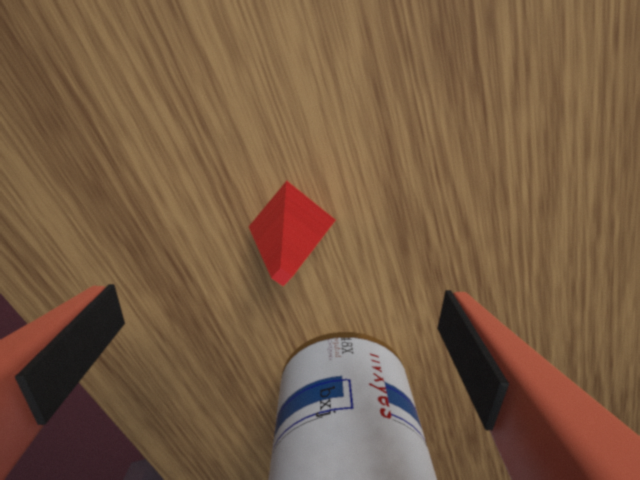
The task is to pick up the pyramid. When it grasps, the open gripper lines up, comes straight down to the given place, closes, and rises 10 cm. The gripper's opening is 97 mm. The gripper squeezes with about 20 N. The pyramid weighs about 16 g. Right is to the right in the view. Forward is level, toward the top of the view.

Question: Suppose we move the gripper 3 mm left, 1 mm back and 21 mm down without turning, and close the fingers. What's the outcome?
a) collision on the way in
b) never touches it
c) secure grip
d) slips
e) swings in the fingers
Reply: c

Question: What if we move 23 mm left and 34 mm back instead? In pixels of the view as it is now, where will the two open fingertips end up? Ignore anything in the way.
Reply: [78, 385] and [359, 389]

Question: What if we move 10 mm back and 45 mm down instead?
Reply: [180, 260] and [404, 264]

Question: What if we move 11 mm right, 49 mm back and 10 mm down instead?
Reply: [193, 391] and [440, 395]
